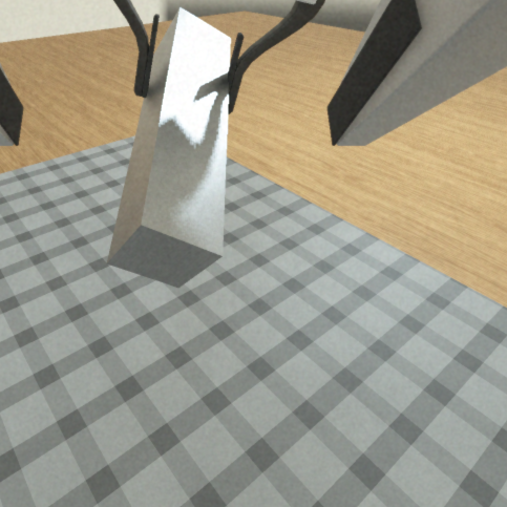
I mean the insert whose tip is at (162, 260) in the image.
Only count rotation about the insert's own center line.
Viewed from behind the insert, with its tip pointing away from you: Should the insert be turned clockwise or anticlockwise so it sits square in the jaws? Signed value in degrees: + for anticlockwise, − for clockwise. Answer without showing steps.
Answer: -19
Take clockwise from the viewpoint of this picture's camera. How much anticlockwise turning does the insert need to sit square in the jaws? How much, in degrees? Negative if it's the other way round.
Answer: +19
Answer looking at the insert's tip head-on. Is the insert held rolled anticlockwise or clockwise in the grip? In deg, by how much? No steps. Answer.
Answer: Clockwise, 19°
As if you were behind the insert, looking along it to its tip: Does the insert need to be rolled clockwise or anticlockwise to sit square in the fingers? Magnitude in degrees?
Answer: Clockwise, 19°
